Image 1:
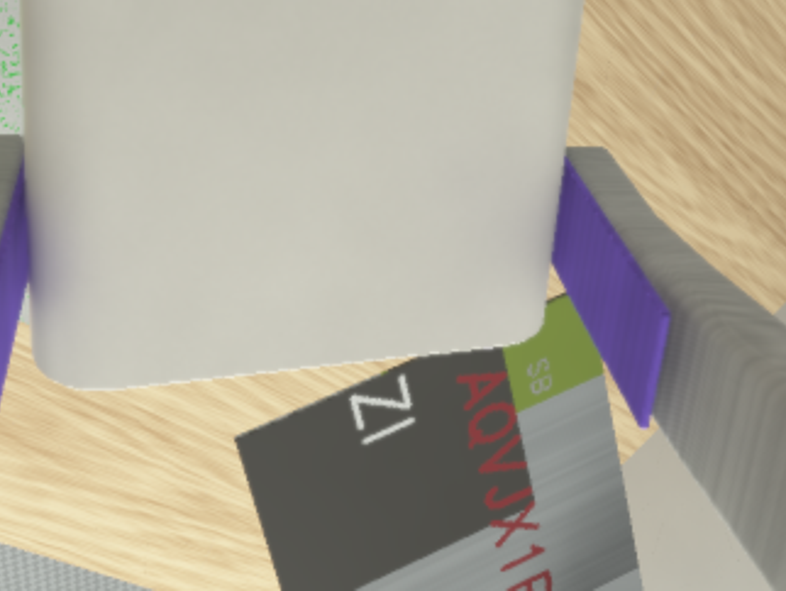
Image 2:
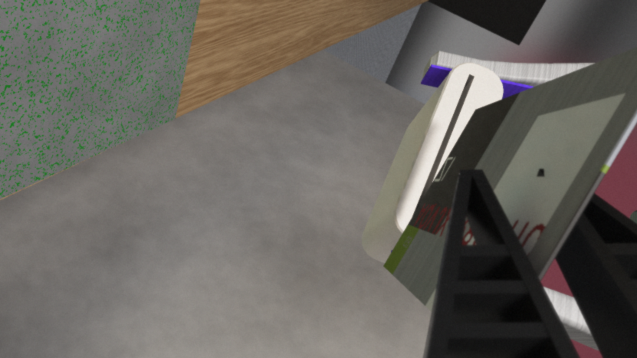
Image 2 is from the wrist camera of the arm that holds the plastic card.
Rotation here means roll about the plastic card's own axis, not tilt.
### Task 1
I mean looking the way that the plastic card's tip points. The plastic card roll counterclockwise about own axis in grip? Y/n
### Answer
no
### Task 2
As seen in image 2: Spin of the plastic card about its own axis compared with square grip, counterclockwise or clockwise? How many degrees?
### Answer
30.5° clockwise
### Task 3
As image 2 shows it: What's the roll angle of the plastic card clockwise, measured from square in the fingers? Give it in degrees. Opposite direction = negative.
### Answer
30.5
